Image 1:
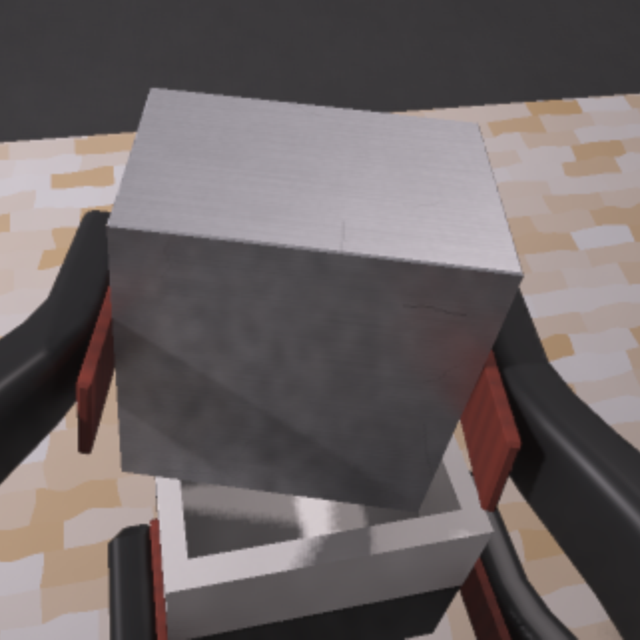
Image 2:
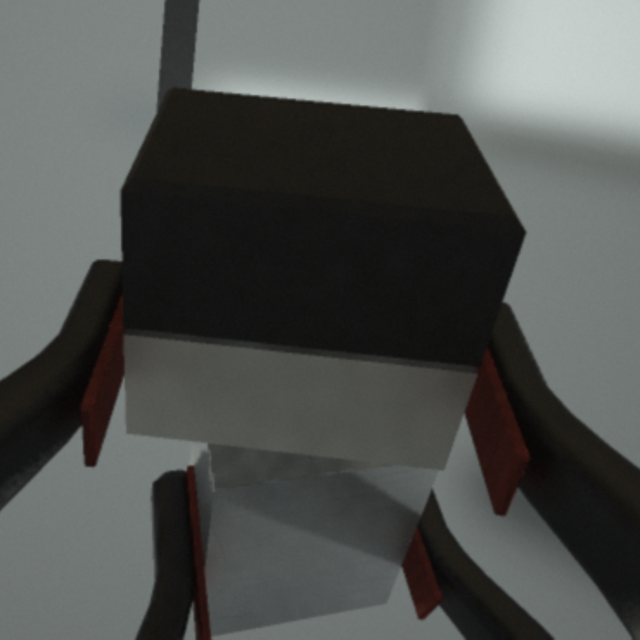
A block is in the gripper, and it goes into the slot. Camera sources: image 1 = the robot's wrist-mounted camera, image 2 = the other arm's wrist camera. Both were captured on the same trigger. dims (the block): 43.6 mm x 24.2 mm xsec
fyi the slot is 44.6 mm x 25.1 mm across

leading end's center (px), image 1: (271, 411)
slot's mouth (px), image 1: (308, 450)
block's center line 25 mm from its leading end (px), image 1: (287, 315)
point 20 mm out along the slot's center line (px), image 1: (321, 386)
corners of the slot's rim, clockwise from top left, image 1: (171, 396), (405, 363), (462, 509), (187, 559)
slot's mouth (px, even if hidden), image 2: (284, 371)
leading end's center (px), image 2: (314, 413)
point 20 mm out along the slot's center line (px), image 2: (274, 441)
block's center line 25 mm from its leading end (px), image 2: (297, 489)
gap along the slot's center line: 12.3 mm
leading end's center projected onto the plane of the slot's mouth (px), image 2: (322, 369)
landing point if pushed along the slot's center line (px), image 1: (266, 448)
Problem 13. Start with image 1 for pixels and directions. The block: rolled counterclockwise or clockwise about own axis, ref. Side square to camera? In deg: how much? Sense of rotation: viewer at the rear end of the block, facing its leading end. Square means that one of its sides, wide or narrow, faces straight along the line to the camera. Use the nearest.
counterclockwise, 6°
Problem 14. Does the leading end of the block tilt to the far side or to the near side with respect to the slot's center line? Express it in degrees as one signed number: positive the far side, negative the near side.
-1
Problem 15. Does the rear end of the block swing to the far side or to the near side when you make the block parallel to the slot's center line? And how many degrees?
near side, 1°
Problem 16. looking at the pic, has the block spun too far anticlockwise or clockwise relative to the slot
clockwise
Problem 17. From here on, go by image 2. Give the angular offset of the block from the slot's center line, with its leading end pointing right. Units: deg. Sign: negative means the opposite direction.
1
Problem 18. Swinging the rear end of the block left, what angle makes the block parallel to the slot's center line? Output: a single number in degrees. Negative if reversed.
-1
